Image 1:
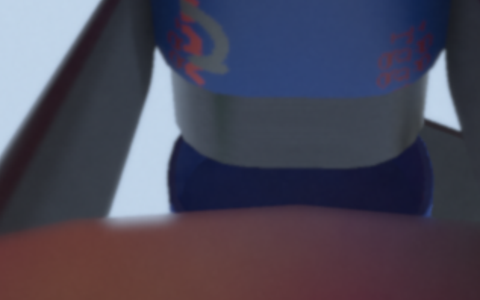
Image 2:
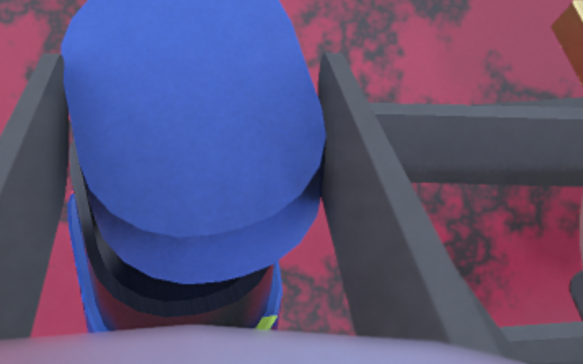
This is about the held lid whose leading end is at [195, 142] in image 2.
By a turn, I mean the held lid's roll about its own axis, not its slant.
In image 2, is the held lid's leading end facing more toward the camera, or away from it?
Away

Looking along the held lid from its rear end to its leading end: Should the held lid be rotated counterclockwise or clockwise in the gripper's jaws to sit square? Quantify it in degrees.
Clockwise, 12.4°

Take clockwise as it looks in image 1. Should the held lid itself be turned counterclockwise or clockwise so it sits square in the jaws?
Counterclockwise

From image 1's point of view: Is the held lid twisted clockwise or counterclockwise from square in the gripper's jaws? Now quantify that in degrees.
Clockwise, 12.4°
